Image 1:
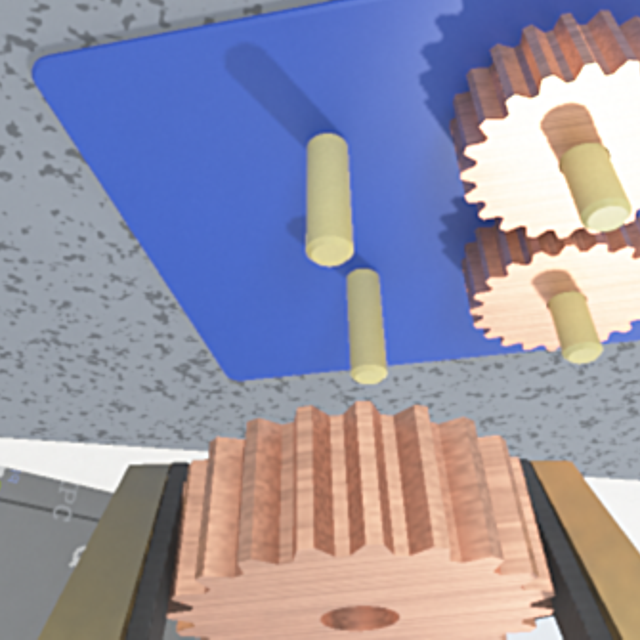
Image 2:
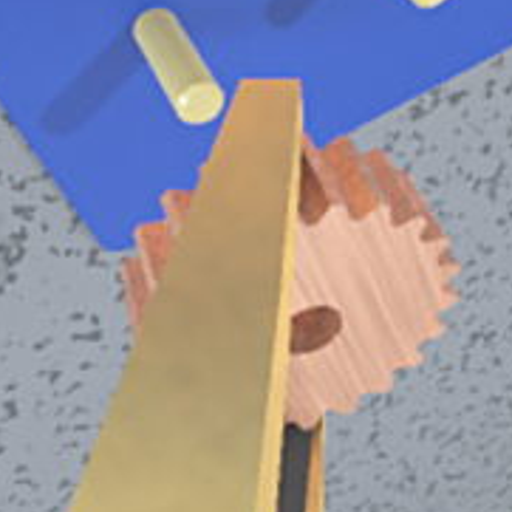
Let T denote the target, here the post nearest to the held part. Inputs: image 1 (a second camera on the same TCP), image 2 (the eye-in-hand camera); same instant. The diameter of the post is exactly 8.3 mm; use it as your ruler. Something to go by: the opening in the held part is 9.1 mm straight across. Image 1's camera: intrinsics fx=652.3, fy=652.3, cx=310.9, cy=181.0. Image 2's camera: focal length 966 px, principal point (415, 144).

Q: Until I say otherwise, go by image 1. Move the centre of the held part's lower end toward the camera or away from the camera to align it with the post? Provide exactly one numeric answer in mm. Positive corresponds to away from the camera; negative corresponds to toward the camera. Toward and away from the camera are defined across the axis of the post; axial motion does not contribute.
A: 2.0
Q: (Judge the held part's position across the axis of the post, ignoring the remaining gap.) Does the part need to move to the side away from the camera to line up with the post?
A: Yes
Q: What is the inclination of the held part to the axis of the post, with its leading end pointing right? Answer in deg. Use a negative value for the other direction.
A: -1
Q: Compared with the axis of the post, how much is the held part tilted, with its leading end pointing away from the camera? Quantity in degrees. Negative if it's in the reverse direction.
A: 5
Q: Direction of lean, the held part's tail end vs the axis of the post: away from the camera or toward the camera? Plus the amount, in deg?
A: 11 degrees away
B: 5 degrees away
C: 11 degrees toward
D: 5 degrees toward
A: D
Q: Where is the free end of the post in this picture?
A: (329, 255)
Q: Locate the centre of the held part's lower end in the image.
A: (352, 490)
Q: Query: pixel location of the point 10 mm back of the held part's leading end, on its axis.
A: (357, 575)
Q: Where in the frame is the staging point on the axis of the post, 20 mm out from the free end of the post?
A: (332, 359)
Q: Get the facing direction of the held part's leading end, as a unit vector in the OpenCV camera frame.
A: [-0.01, -0.65, 0.76]
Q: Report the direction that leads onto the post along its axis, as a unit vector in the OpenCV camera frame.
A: [0.00, -0.72, 0.69]
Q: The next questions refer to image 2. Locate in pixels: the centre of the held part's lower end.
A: (278, 255)
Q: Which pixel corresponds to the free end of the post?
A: (202, 106)
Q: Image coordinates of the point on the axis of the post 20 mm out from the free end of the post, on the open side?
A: (244, 177)
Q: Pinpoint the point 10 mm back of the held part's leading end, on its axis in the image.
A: (300, 306)
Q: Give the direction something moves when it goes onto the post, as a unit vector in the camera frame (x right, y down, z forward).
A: [-0.48, -0.58, 0.66]
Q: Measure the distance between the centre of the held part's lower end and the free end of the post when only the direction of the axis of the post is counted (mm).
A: 39.8
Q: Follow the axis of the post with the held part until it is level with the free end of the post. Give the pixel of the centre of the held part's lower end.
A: (188, 100)
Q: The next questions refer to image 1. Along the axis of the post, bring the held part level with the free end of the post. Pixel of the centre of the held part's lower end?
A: (342, 247)
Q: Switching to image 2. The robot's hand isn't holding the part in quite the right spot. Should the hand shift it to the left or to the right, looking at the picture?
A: It should shift it to the right.
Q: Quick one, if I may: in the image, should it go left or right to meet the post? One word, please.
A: right
